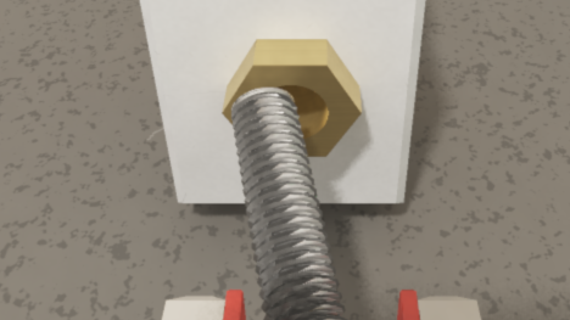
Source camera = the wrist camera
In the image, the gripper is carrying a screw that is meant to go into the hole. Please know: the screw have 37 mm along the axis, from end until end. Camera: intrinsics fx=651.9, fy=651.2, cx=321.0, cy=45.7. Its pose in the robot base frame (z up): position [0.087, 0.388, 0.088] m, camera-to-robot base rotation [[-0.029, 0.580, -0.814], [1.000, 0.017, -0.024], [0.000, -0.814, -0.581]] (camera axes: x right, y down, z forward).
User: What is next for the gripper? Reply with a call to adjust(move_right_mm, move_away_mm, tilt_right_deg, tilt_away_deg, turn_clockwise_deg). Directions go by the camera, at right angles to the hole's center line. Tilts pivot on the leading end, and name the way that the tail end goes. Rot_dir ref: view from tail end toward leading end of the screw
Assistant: adjust(3.7, 4.4, -14, -12, 0)
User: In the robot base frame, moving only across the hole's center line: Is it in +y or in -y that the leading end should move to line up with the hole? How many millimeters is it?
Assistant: 3.2 mm +y
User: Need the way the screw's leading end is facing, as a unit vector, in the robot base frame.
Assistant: [-0.94, -0.24, 0.23]
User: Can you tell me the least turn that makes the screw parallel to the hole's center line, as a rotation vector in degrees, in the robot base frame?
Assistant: [0, -13, -13]
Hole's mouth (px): (291, 113)
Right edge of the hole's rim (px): (327, 116)
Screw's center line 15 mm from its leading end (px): (285, 218)
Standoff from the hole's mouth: 4.1 mm
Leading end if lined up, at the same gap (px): (290, 135)
